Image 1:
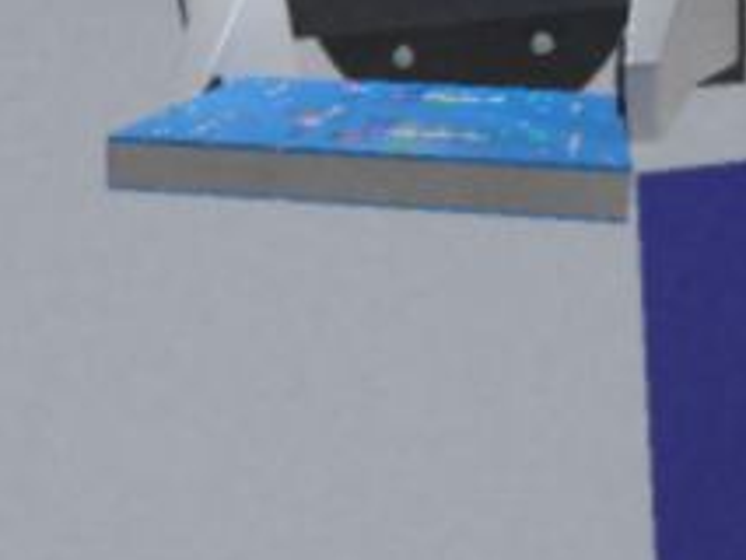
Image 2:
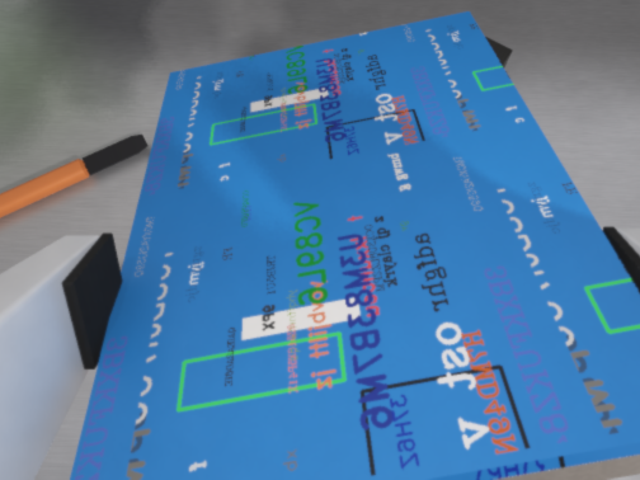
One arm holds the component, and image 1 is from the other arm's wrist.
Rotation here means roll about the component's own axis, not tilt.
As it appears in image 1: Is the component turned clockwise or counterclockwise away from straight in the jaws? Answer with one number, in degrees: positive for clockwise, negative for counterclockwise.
+8
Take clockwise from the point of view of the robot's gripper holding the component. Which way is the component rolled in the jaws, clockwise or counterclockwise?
Counterclockwise
